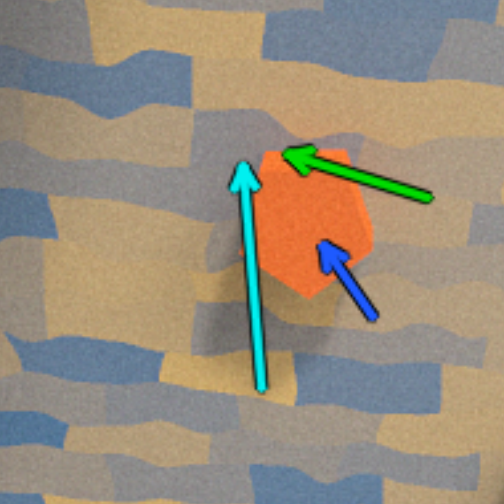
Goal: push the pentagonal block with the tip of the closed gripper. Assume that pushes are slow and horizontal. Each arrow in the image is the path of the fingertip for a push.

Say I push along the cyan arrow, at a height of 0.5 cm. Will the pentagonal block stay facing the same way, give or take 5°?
No
